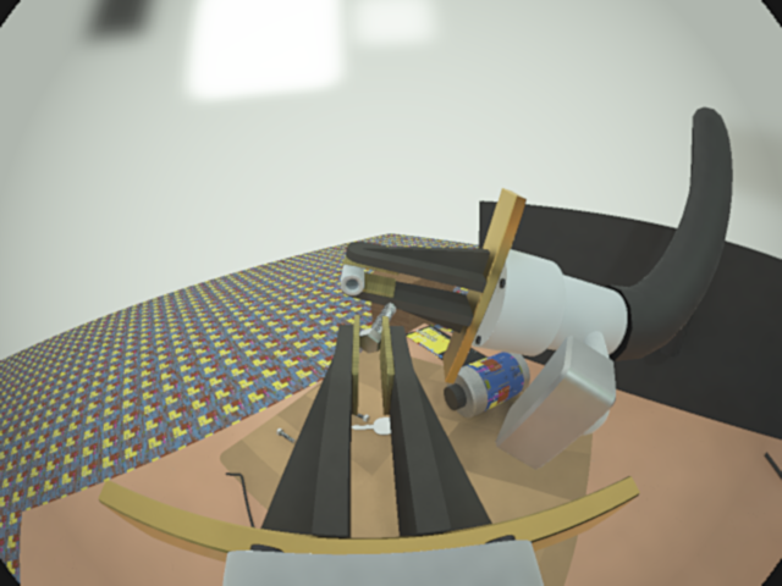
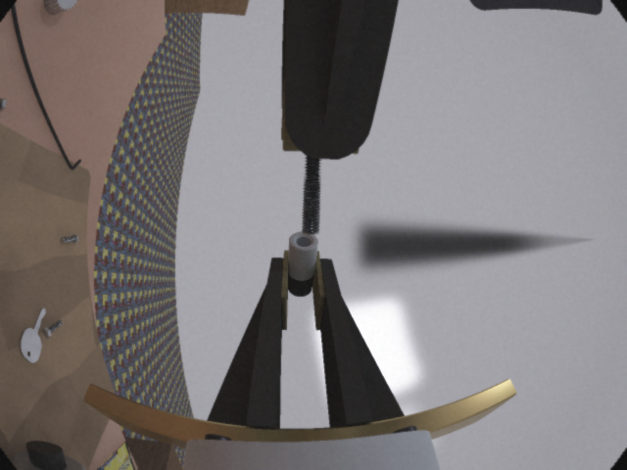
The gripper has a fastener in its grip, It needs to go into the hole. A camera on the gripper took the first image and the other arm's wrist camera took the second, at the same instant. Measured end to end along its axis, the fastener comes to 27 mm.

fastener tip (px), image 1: (390, 308)
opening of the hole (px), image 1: (352, 285)
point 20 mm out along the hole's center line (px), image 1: (350, 308)
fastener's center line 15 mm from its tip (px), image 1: (378, 327)
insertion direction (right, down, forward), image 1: [-0.07, -0.49, 0.87]
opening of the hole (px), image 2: (303, 239)
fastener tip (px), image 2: (310, 232)
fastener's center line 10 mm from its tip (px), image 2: (311, 196)
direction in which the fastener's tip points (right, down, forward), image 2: [-0.04, 0.96, 0.29]
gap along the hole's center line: 16.5 mm
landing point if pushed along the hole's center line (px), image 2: (306, 273)
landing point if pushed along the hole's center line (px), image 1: (388, 289)
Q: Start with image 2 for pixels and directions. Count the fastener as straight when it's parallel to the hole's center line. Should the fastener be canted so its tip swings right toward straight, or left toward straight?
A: Left
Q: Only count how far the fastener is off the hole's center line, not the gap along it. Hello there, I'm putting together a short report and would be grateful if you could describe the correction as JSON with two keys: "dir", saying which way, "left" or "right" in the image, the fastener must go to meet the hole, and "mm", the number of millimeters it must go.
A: {"dir": "left", "mm": 1.9}
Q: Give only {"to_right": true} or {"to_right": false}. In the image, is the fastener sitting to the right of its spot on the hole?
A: {"to_right": true}
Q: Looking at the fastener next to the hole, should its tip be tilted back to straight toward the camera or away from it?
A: Its tip should be tilted back away from the camera.
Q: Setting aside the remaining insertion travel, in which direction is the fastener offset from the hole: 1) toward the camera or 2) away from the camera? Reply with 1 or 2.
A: 1
